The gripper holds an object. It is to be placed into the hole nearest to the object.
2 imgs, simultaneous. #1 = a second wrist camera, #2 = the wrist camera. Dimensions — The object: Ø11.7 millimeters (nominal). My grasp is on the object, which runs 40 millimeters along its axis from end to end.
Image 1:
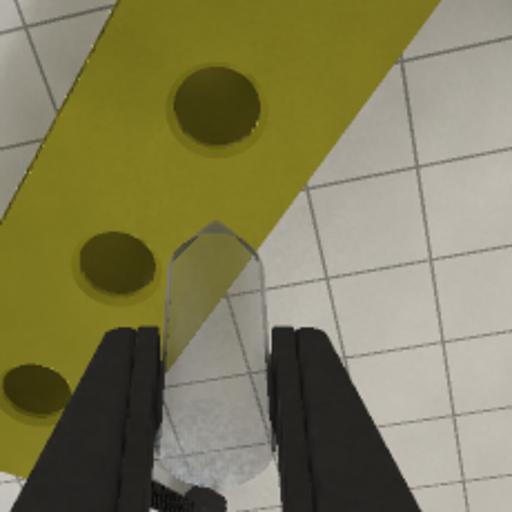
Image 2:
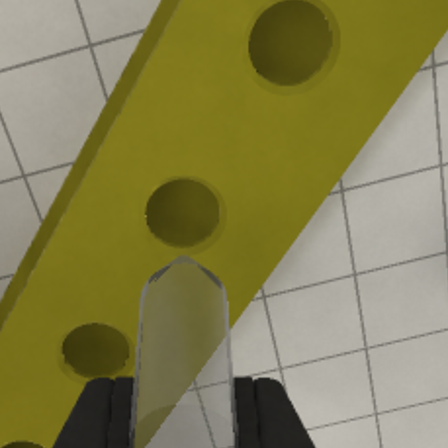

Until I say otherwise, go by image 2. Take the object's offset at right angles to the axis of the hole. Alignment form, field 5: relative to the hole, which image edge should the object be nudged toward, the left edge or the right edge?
Right edge
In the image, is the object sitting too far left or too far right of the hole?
Left
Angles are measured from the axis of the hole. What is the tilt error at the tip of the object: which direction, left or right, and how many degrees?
Right, 3°
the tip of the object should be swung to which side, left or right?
left
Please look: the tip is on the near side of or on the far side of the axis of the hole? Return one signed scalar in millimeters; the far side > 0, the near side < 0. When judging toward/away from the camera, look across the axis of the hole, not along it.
-5.2
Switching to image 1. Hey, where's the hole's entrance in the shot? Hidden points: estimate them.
(216, 111)
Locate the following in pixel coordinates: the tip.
(215, 230)
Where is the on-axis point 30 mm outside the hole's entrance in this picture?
(203, 211)
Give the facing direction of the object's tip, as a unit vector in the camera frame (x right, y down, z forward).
[0.00, -0.59, 0.81]
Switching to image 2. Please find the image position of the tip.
(183, 264)
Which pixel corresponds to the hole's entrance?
(182, 217)
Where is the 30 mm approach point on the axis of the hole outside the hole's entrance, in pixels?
(194, 308)
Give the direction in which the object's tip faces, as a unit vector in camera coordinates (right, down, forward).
[0.00, -0.59, 0.81]
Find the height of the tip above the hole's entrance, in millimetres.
25.9 mm
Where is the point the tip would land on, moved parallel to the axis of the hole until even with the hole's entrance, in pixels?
(175, 189)
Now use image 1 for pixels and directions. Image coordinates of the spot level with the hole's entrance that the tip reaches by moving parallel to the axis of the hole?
(225, 143)
